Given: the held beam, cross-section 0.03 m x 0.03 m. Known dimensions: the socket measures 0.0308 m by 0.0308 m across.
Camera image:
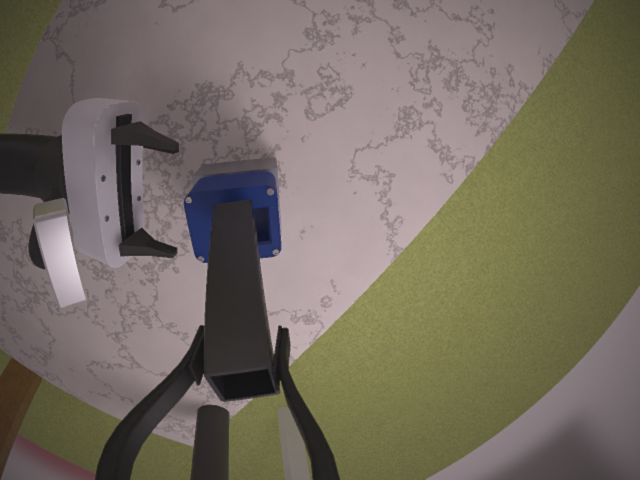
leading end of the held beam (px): (235, 218)
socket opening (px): (249, 227)
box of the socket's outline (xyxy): [228, 208, 269, 245]
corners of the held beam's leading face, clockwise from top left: (213, 204), (251, 199), (256, 231), (220, 236)
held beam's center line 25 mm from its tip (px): (235, 237)
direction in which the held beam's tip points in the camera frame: [-0.24, -0.57, 0.78]
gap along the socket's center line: 11 mm
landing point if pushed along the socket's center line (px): (236, 213)
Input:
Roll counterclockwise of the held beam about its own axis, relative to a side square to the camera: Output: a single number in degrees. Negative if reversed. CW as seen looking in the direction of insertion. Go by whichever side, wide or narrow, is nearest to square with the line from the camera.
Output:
9
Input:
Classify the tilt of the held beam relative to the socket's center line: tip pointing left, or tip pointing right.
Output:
left
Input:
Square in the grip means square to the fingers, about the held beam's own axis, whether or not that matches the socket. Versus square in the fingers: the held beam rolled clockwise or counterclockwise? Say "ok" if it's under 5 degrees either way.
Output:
ok
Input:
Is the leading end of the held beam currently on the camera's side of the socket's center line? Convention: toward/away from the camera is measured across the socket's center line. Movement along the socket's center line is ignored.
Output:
yes
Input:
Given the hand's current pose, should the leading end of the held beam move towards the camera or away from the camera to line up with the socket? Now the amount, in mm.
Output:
10 mm away
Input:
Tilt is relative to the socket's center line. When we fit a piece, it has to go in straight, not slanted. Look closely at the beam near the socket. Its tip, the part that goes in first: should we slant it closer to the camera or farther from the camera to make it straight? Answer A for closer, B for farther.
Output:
B
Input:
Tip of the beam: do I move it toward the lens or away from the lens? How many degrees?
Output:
Away from the lens, 8°
